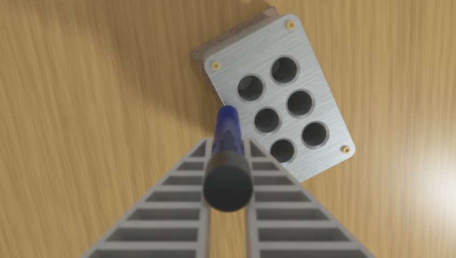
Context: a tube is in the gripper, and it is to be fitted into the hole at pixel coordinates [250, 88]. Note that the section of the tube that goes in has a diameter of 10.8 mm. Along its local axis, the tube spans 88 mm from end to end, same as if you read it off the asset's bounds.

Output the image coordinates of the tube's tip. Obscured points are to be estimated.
(227,115)

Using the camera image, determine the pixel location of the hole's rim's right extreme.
(263,88)

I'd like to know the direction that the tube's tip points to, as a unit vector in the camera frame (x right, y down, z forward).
[0.00, -0.25, 0.97]

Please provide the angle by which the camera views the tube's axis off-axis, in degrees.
12 degrees

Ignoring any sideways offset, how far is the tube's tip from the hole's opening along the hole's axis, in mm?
Hard to tell from nearly end-on: about 0 to 8 mm. A look from the side would settle it.

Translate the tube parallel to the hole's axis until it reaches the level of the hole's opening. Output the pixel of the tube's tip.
(227,114)

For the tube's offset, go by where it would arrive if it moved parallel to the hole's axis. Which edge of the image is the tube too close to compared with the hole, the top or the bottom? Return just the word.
bottom

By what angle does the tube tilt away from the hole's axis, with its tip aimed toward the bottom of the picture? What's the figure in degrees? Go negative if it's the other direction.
1

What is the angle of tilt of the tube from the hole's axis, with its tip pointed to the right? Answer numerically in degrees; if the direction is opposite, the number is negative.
5

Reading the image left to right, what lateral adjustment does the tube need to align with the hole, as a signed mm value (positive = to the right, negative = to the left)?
+12 mm
